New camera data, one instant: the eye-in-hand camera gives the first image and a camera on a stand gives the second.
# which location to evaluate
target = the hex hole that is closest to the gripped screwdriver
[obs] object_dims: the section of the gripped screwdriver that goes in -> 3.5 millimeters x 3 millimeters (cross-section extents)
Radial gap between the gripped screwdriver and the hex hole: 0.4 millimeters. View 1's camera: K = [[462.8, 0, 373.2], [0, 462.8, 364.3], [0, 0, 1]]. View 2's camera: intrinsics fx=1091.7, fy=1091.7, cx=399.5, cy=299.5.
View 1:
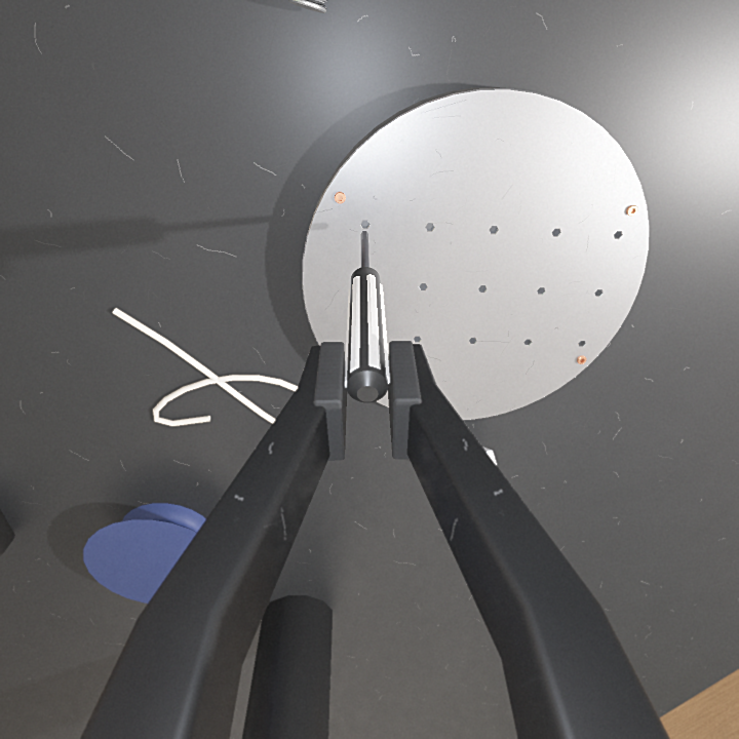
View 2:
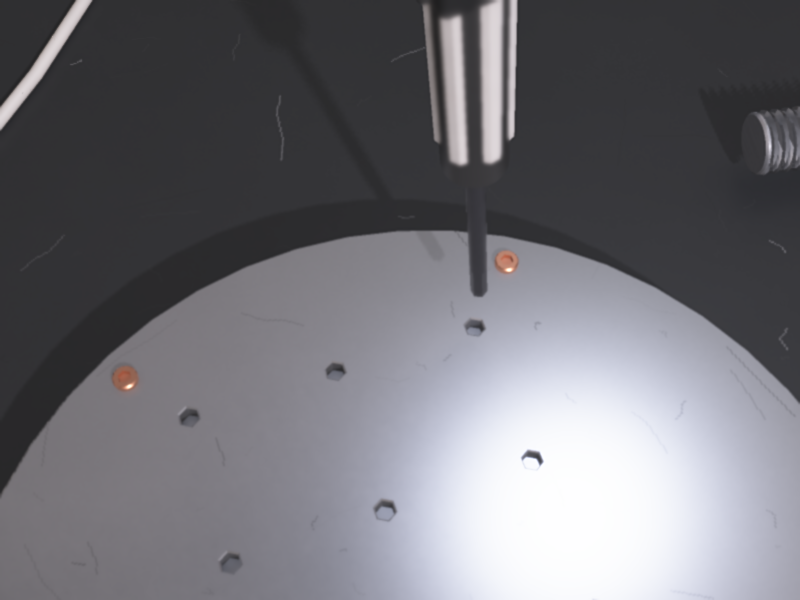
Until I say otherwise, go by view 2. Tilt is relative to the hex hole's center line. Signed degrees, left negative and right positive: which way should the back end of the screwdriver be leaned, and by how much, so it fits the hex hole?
+5°

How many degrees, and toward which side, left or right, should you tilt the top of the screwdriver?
5 degrees, right

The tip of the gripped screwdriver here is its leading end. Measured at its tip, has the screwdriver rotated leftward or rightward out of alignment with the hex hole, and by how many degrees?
Rightward, 5°

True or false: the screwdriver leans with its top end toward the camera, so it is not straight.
True
